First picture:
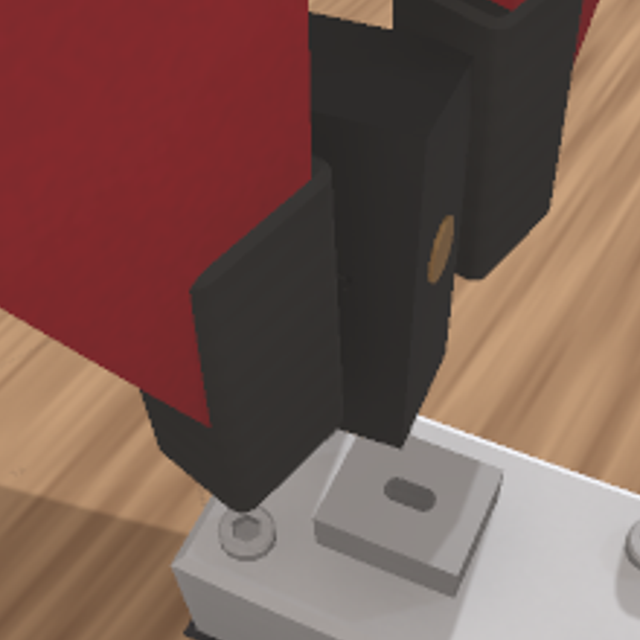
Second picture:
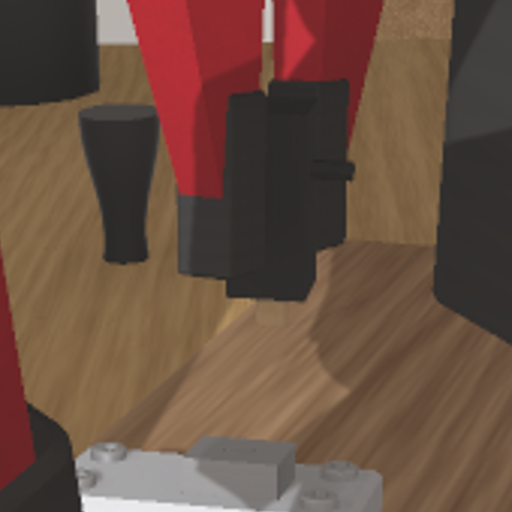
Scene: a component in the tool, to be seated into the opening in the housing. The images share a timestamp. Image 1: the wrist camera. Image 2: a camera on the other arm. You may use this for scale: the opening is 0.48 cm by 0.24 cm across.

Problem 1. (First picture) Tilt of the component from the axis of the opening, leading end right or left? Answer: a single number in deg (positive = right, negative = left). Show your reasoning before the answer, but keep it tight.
Leading end at [350, 422]
30 mm back along its center line: [359, 90]
If it were straight, that would be at [338, 139]
The difference has a component of 18.7 px right
At about 18.0 px/mm, that's 18.7 / 18.0 = 1.0 mm
Its rear end leans asin(1.0 / 30) = 2° that way, so its leading end points left
So: -2

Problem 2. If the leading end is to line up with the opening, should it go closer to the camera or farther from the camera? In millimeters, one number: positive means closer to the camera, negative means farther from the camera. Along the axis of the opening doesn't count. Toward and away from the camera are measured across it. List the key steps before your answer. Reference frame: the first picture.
The first picture: leading end at [350, 422], opening at [410, 494]
The second picture: leading end at [271, 323], opening at [239, 450]
Let g be the gap along the axis, d the offset away from the first picture's camera, and s the offset to the right in the first picture
s ≈ -4.9 mm
In the first picture it looks 5.1 mm out along the axis: 0.45 g + 0.89 d + 0.05 s = 5.1
In the second picture it looks 18.0 mm out along the axis: 0.96 g - 0.29 d - 0.05 s = 18.0
Solving: g = 17.6 mm, d = -2.9 mm
So: -2.9

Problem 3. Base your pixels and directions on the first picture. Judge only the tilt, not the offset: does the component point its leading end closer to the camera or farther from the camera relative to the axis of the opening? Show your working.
If it were straight, the component would be seen about 30° from end-on
It's seen about 39° from end-on
Its rear end leans 39 - 30 = 9° farther from the camera, so its leading end points closer to the camera
So: closer

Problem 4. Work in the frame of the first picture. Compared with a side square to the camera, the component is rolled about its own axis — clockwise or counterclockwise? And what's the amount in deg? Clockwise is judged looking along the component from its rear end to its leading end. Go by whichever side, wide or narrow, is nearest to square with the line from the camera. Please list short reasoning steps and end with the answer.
Across its leading end, its midline runs from [322, 414] to [377, 431]
Square to the camera, that would run from [320, 422] to [379, 423]
So it's rolled about 20° clockwise
So: 20° clockwise

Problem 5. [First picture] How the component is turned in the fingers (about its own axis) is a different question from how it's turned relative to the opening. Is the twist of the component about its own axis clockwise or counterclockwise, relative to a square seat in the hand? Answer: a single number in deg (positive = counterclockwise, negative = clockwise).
19

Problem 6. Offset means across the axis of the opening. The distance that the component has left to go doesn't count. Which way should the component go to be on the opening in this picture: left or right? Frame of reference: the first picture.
right

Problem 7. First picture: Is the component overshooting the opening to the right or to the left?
left

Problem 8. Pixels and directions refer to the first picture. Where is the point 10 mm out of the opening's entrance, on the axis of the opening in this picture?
[412, 439]

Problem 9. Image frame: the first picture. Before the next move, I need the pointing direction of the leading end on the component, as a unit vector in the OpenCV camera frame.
[-0.02, 0.75, 0.67]

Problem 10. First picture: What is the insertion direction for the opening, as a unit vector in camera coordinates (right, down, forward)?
[0.02, 0.64, 0.76]

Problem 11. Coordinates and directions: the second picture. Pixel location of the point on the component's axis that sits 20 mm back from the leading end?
[272, 186]

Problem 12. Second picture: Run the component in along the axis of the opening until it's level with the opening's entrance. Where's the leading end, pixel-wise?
[270, 442]

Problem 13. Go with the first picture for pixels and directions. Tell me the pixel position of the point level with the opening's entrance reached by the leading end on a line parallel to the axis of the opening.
[354, 523]

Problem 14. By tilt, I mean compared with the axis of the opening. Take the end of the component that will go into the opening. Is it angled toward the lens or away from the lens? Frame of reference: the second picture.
Away from the lens
